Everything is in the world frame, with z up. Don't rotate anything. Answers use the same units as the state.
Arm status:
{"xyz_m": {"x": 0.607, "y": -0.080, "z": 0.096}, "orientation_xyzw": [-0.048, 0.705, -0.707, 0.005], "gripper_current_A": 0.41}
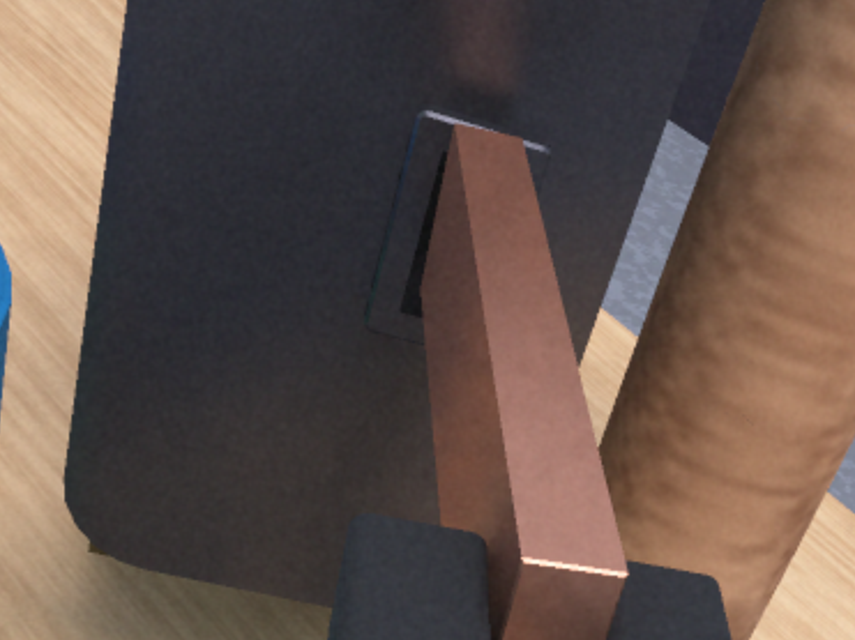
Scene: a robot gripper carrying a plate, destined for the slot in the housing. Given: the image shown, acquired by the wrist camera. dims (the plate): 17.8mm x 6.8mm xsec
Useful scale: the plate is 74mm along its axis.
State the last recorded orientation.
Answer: [-0.048, 0.705, -0.707, 0.005]
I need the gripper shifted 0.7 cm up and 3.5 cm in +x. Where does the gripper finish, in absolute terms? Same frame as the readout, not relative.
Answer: {"x": 0.642, "y": -0.080, "z": 0.103}
